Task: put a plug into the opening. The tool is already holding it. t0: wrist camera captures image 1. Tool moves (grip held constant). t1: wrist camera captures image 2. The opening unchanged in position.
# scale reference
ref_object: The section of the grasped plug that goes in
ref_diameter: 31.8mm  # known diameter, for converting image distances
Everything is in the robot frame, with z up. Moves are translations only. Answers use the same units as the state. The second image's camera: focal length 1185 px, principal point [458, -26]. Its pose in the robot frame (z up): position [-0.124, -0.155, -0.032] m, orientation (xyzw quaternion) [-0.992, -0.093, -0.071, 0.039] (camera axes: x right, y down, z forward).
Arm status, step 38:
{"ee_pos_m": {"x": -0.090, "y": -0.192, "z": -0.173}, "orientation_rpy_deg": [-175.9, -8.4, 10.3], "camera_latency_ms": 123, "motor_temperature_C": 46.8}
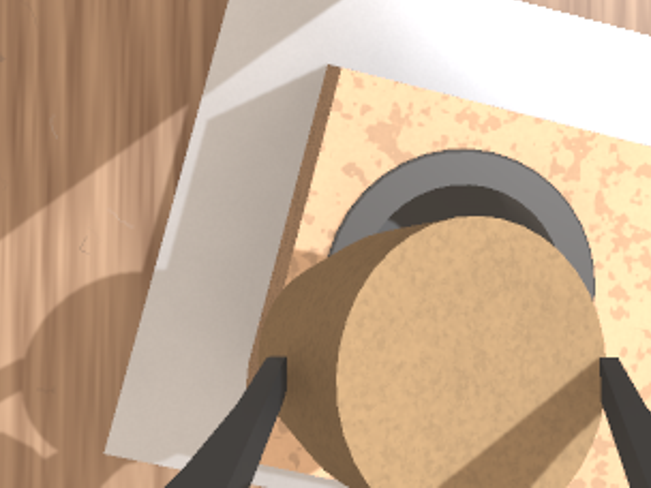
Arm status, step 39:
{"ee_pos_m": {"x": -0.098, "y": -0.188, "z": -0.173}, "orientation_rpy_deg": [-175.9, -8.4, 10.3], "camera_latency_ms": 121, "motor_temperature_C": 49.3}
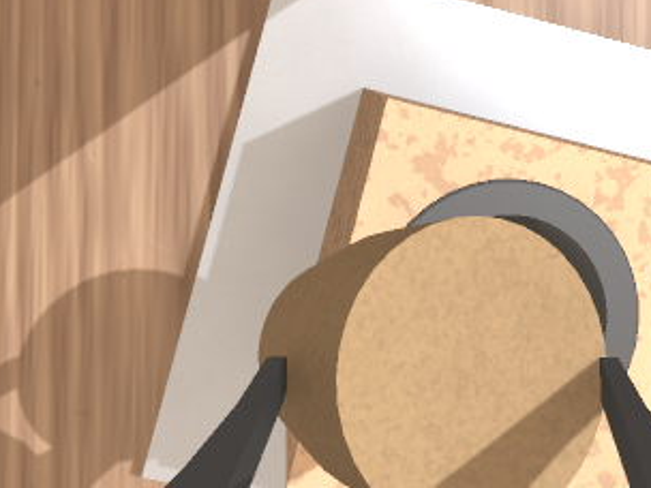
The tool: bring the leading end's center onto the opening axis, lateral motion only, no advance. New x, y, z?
{"x": -0.072, "y": -0.183, "z": -0.173}

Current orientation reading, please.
[-175.9, -8.4, 10.3]

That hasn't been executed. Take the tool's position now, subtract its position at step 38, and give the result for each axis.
{"x": -0.008, "y": 0.004, "z": 0.000}
